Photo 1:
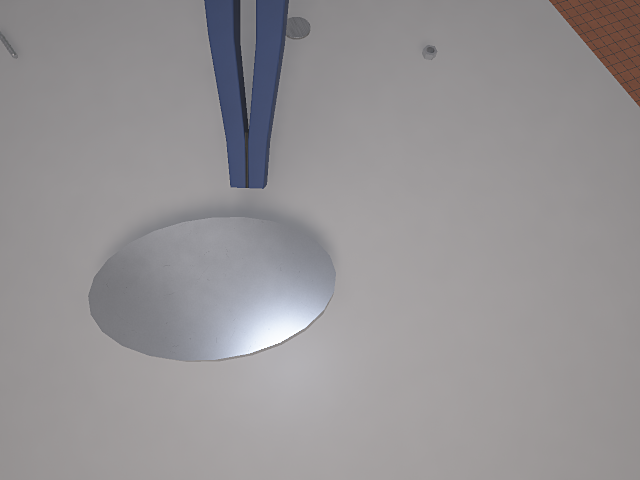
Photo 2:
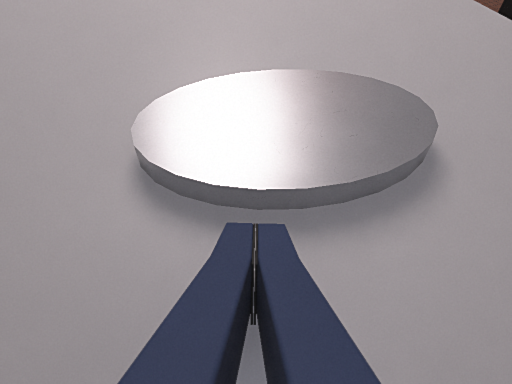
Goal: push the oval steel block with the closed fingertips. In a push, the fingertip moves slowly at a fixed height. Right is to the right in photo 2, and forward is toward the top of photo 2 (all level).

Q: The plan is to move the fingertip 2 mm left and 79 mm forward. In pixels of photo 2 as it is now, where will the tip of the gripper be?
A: (250, 110)

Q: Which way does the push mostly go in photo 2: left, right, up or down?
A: up

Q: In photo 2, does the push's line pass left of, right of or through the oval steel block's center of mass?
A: Left of it

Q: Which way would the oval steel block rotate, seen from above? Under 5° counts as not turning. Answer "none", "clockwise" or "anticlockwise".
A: clockwise
